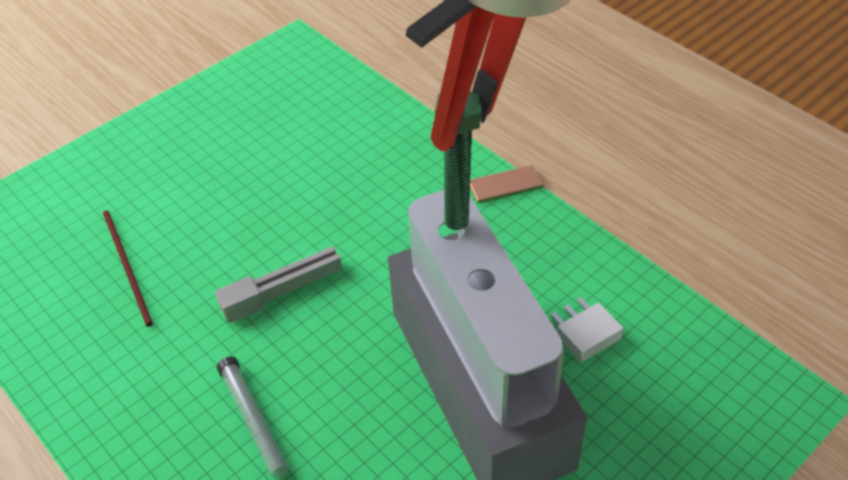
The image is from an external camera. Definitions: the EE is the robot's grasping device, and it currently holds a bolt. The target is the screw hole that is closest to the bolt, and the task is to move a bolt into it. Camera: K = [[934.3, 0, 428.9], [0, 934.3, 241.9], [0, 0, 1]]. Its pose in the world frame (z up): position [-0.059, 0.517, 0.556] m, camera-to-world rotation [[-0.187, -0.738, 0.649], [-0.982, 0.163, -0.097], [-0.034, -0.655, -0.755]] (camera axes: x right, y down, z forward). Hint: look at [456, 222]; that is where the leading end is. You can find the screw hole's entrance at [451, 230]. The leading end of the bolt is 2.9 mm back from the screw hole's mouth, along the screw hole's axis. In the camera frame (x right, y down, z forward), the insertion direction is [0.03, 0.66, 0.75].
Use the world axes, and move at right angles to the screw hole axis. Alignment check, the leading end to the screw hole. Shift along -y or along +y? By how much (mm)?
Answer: +y, 3.9 mm

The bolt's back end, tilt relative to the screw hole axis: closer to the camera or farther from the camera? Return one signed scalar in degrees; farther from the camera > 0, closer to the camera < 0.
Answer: 3

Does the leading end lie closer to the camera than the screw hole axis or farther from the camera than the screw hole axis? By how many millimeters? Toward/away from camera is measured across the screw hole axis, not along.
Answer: Farther, 4.0 mm

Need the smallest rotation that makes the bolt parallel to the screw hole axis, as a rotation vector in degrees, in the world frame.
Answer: [-2, -3, 0]

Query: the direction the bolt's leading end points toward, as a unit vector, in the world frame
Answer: [-0.05, 0.04, -1.00]

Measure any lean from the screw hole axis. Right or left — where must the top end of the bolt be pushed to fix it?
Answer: It must be pushed to the left.

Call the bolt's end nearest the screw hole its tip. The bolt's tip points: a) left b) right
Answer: a

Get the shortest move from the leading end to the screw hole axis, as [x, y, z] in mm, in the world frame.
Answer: [-3.3, 3.9, 0.0]
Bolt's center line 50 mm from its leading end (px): [457, 160]
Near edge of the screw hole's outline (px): [451, 240]
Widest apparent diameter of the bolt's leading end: 23 px
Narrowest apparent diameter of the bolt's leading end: 16 px
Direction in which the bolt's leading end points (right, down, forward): [0.01, 0.69, 0.72]
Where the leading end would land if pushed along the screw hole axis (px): [456, 225]
